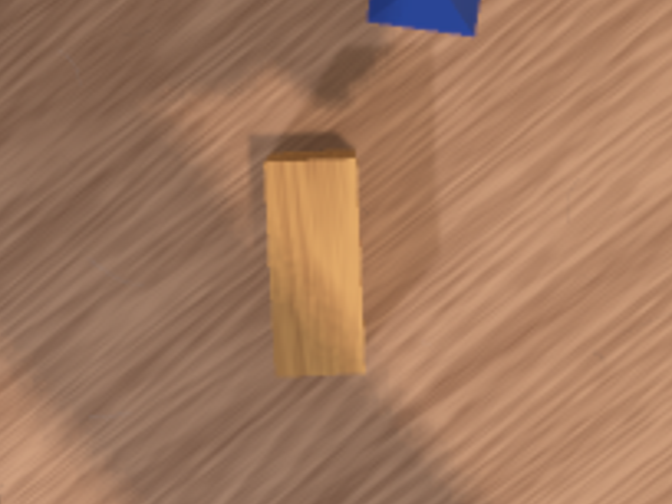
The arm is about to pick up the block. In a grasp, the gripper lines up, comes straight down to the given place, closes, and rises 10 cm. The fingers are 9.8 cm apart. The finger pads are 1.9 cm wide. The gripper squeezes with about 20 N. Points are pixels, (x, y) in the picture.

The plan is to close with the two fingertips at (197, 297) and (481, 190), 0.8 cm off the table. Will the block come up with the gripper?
Yes.
